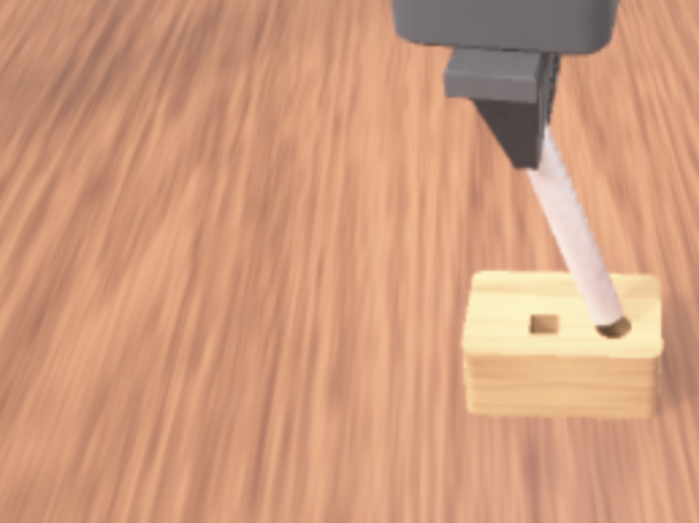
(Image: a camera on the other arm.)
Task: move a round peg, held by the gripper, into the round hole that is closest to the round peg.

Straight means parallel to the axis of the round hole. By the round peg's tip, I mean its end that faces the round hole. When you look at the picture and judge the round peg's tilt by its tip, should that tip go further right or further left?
The tip should go further left.
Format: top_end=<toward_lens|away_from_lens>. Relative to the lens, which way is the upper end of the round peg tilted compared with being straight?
top_end=away_from_lens
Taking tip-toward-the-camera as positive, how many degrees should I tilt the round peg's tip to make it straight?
-5 degrees
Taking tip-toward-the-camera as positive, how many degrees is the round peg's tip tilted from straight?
5 degrees
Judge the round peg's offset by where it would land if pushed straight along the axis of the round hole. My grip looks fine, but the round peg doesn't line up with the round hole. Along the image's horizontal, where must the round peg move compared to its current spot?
To the right of it.
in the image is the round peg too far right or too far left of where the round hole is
too far left
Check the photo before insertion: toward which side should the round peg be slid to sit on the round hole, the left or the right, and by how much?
The right, 2 mm
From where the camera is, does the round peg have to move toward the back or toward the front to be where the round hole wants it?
front
